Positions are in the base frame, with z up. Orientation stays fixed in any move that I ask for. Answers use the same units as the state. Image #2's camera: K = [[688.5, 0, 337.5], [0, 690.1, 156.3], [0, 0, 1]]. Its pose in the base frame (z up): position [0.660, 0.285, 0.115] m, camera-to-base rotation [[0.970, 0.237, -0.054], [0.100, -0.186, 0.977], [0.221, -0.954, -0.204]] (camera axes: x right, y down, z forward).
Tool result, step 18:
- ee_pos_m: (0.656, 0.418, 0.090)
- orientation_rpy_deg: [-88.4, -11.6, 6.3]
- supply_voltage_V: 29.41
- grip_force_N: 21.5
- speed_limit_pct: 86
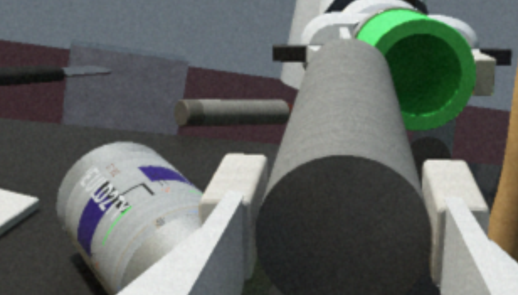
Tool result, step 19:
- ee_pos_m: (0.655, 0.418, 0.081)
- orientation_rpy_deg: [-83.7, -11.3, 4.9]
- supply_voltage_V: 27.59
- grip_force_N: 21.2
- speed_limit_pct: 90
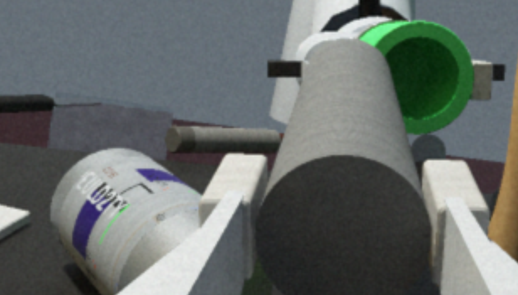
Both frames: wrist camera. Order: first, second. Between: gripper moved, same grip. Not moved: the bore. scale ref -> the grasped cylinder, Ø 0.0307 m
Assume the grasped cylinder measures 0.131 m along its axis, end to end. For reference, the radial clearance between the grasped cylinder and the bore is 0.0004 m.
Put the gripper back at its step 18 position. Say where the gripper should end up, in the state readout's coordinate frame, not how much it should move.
(0.656, 0.418, 0.090)
